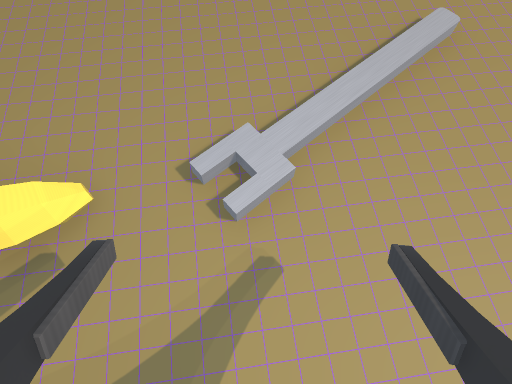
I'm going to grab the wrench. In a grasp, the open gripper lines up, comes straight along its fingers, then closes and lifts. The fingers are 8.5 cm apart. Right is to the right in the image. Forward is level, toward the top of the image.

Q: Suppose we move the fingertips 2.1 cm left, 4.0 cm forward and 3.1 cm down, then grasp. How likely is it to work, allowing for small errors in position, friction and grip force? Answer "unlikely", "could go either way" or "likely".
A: unlikely

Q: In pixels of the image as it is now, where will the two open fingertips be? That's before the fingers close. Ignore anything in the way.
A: (111, 179) and (300, 183)

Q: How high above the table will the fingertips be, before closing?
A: 0.8 cm

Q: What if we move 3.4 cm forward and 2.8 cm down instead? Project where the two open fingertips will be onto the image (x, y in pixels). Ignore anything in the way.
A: (154, 190) and (350, 194)

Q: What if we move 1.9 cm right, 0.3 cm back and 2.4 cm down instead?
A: (188, 273) and (414, 277)

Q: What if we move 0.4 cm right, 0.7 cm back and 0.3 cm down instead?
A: (126, 271) and (400, 276)

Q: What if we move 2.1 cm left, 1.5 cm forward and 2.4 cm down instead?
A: (91, 227) and (305, 231)

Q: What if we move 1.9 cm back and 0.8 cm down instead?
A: (113, 317) and (390, 321)

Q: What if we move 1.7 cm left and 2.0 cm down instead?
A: (88, 263) and (321, 267)
